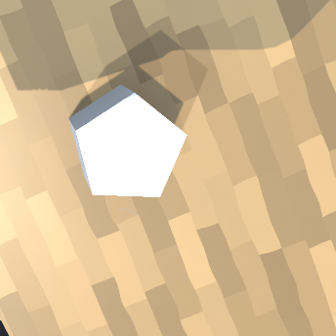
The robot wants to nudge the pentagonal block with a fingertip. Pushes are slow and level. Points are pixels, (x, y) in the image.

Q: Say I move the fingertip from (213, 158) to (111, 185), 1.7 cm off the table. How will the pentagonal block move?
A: It slides, and turns clockwise by about 45° (seen from above).
